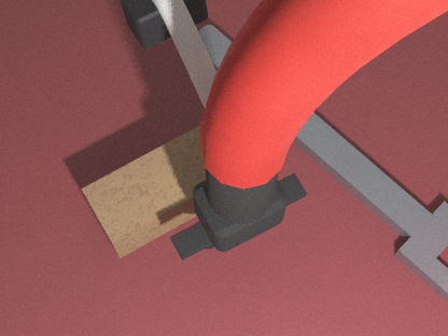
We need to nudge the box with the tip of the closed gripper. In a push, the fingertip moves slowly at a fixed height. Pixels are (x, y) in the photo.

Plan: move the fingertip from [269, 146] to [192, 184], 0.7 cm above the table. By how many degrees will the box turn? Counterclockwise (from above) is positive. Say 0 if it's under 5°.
0
